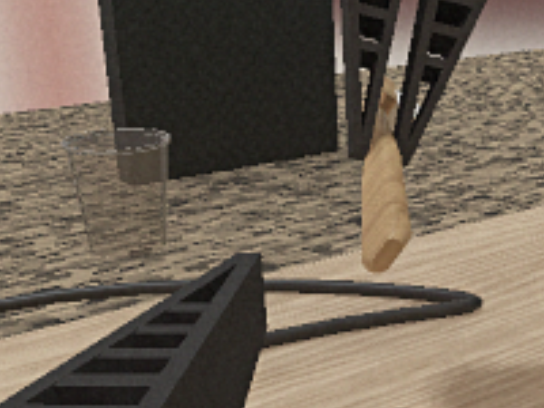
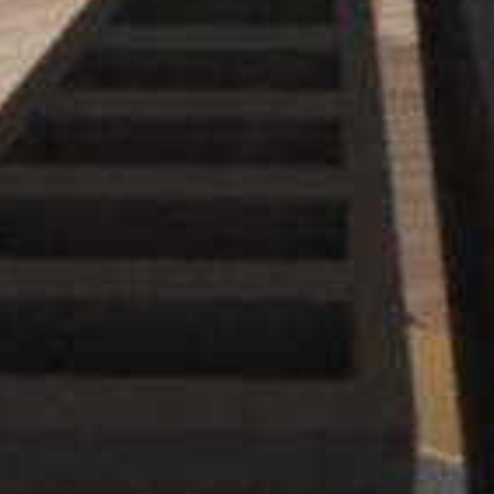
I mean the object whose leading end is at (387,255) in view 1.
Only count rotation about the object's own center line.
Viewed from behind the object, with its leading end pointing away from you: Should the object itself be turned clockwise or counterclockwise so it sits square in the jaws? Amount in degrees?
clockwise, 22°
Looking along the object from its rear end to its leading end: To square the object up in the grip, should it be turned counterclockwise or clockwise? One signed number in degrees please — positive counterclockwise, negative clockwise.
-22
